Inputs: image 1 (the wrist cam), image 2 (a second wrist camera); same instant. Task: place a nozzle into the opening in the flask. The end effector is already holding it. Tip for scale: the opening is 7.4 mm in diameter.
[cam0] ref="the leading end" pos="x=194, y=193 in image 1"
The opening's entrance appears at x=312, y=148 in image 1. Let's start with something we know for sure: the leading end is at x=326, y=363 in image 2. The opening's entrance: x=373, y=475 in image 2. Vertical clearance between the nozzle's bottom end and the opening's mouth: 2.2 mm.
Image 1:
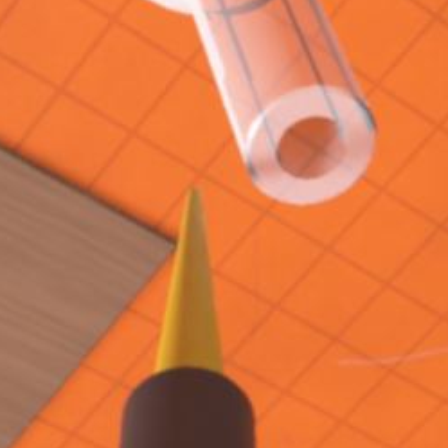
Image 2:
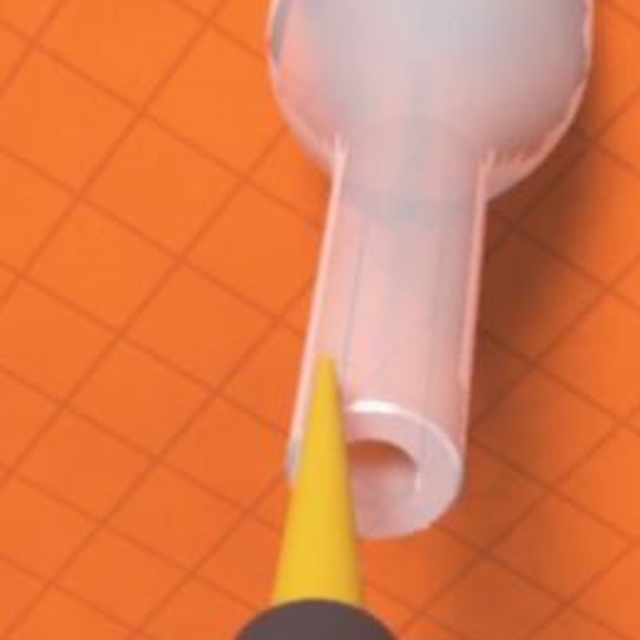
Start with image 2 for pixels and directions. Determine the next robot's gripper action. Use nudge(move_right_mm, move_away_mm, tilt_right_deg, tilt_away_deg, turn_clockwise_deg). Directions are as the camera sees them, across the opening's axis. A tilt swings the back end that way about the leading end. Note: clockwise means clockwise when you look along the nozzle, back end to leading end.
nudge(4.7, 11.9, -4, 11, 0)
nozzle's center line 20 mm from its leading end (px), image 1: x=191, y=295
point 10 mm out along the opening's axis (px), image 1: x=333, y=201
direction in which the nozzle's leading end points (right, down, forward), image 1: [0.03, -0.61, 0.79]
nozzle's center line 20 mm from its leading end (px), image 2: x=321, y=502
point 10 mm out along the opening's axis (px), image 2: x=362, y=561
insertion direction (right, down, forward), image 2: [0.11, -0.74, 0.67]
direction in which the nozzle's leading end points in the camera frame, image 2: [0.03, -0.61, 0.79]
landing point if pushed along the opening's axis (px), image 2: x=329, y=345
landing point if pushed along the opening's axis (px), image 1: x=191, y=182
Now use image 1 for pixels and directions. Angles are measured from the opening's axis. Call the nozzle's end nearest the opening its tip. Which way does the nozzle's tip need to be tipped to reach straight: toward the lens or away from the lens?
Toward the lens, by 8.1°.
